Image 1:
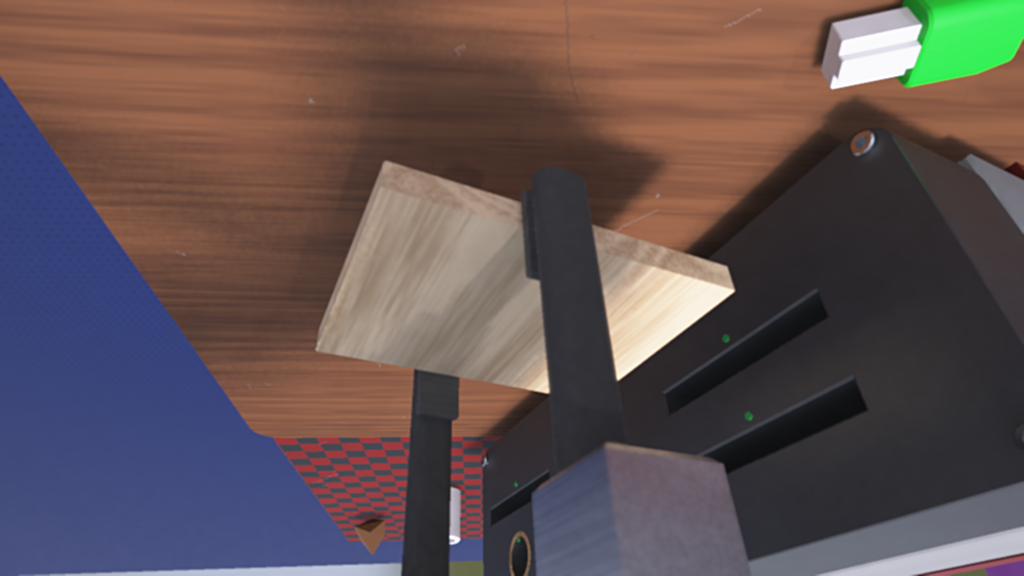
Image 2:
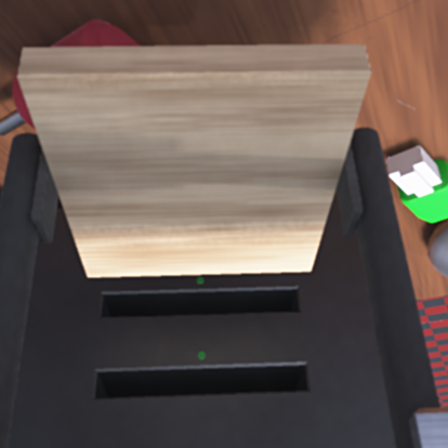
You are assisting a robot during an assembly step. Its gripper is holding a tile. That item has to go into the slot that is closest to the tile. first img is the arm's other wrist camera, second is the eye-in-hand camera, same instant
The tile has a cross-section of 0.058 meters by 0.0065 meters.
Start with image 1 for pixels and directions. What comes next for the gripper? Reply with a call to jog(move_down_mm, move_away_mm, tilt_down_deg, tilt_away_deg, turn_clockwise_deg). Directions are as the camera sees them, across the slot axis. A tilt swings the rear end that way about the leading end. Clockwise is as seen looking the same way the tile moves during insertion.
jog(-0.2, 0.1, 0, 0, 0)
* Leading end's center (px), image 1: (651, 342)
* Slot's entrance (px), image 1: (732, 360)
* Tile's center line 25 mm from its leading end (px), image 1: (564, 322)
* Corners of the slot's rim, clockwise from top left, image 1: (663, 393), (815, 291), (826, 316), (667, 415)
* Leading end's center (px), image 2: (199, 263)
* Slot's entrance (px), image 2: (200, 302)
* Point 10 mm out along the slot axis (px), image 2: (200, 288)
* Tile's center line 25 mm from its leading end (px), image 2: (199, 215)
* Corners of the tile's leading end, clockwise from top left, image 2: (90, 254), (307, 249), (310, 271), (88, 277)
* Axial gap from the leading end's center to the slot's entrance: 27.0 mm
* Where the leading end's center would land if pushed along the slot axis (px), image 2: (200, 302)
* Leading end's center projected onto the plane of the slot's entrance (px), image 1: (733, 361)
